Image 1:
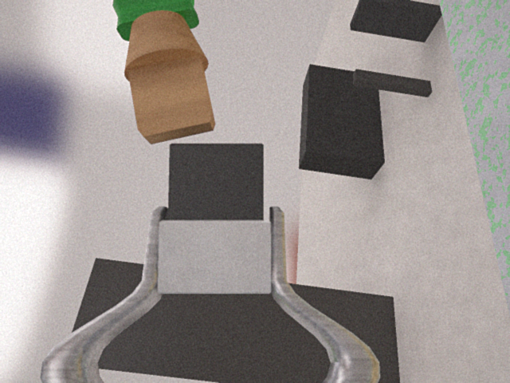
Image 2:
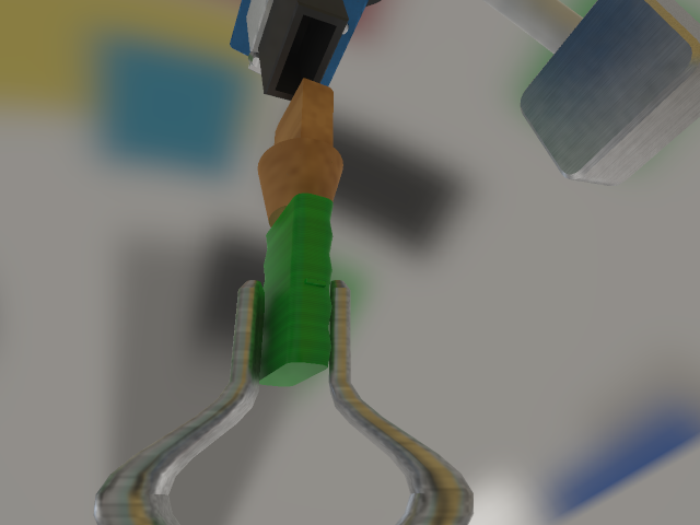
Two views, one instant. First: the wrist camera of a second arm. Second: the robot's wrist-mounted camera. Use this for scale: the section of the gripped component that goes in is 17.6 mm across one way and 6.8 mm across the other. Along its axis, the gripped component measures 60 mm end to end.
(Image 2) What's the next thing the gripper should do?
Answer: Tilt the gripped component's tail end 11° right and 8° to the near side, pivoting on its tip. Move the gripped component 2.3 mm right and 9.4 mm to the near side. Then push it straight in.
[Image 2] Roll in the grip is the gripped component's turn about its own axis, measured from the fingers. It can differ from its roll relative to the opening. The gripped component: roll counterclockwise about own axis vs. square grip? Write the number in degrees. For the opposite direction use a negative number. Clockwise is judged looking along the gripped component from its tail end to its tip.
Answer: -26
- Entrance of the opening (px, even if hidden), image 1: [218, 148]
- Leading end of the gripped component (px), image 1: [179, 133]
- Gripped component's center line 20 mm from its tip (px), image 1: [165, 59]
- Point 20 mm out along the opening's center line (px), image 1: [219, 70]
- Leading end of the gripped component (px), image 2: [303, 106]
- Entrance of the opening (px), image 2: [304, 59]
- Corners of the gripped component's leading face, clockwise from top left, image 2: [303, 77], [330, 87], [302, 131], [278, 123]
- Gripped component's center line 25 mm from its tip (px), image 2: [298, 202]
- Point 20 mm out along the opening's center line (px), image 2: [317, 121]
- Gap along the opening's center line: 2.9 mm
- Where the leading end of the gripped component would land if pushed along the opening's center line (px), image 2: [301, 98]
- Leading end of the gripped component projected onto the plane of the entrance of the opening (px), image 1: [179, 145]
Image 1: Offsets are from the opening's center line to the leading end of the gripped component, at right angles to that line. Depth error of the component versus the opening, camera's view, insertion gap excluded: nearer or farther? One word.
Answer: nearer
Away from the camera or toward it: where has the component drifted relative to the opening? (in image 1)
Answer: Toward it
